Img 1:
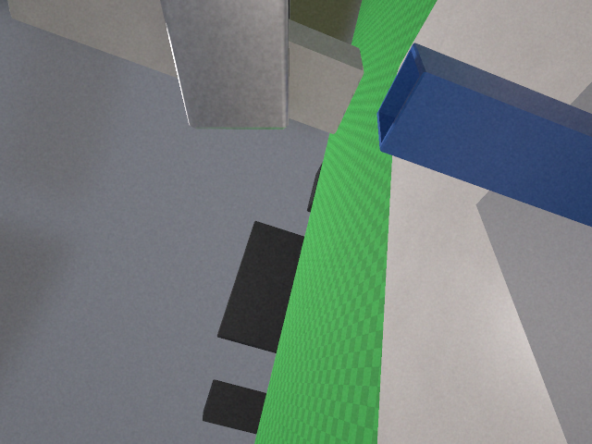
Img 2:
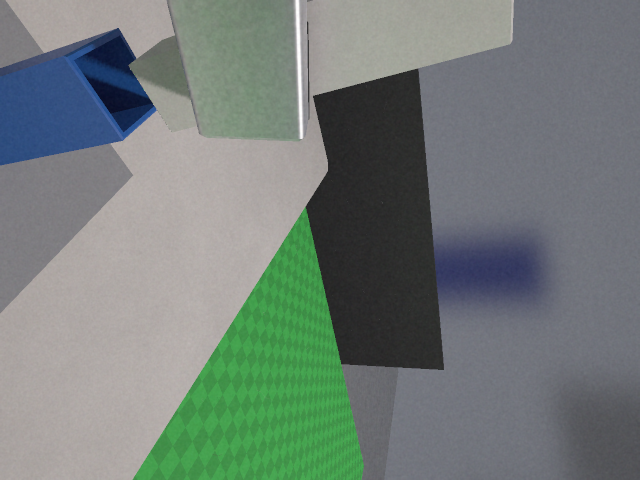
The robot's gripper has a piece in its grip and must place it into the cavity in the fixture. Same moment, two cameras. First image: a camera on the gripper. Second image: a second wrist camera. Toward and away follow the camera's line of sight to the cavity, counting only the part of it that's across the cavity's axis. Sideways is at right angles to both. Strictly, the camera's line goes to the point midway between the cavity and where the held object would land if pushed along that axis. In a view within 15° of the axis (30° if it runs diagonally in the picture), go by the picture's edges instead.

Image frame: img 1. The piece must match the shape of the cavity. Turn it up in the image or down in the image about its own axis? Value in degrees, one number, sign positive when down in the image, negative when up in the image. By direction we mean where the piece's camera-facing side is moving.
+1

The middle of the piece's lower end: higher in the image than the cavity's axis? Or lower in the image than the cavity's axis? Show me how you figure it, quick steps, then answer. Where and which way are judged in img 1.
Tip at (348, 91), cavity at (396, 96)
Gap along the axis ≈ 10.9 mm
Pushed straight in, it lands at (390, 107)
Its miss has a component of 12.6 px down in the image
Scale that way ≈ 4.59 px/mm
Offset = 12.6 / 4.59 = 2.7 mm
=> lower

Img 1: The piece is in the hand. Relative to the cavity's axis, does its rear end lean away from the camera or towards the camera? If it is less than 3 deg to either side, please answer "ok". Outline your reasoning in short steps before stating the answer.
If it were straight, the piece would be seen about 83° from end-on
It's seen about 79° from end-on
Its rear end leans 83 - 79 = 4° towards the camera, so its tip points away from the camera
=> towards
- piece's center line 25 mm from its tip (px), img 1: (246, 52)
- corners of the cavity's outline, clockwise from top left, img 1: (410, 49), (419, 75), (381, 142), (378, 111)
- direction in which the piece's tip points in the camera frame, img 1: [0.94, 0.29, 0.17]
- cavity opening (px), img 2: (121, 83)
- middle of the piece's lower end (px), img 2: (165, 86)
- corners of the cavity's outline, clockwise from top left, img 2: (73, 60), (120, 35), (159, 101), (123, 132)
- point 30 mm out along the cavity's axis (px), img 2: (231, 53)
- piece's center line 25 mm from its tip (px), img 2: (262, 56)
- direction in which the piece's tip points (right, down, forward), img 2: [-0.94, 0.12, 0.32]
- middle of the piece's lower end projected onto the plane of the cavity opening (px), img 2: (129, 95)

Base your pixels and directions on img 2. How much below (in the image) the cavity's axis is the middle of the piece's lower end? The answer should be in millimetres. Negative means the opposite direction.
+2.8

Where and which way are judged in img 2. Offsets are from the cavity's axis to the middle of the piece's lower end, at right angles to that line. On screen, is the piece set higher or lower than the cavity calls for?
lower
